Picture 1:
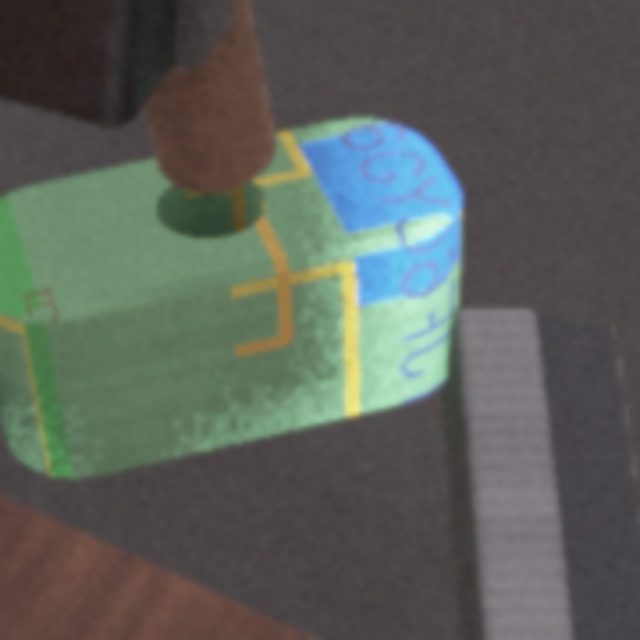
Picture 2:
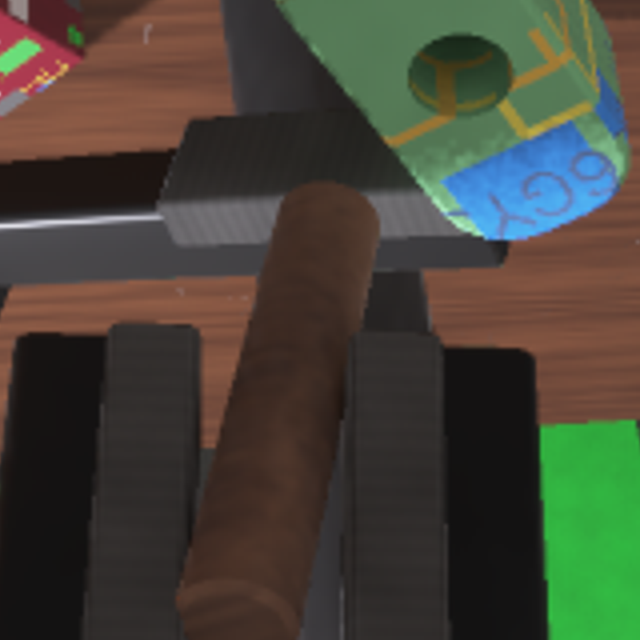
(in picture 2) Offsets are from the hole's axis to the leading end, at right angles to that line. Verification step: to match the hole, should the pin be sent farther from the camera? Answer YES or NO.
NO
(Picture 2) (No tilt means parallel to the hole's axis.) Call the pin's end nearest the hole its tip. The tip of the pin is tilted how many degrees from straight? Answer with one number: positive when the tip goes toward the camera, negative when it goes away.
-4°
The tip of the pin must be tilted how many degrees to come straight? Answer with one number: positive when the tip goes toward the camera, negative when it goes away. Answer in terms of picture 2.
+4°
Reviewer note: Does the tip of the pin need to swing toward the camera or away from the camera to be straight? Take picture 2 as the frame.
The tip needs to swing 4° toward the camera.
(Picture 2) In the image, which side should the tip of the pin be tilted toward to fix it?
Left
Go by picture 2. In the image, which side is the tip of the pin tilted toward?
Right
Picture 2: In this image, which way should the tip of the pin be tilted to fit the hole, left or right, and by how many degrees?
Left, 8 degrees
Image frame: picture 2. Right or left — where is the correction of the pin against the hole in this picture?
Right
